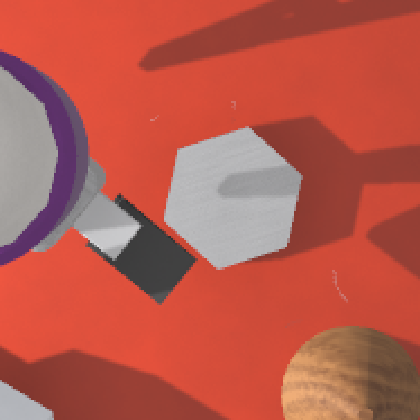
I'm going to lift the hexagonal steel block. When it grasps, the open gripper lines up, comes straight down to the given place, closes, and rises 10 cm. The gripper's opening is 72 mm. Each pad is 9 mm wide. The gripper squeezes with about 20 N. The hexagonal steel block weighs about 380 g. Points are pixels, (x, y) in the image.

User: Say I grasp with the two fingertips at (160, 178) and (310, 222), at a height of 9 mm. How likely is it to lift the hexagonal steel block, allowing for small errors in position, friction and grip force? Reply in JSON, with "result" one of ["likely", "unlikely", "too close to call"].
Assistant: {"result": "likely"}
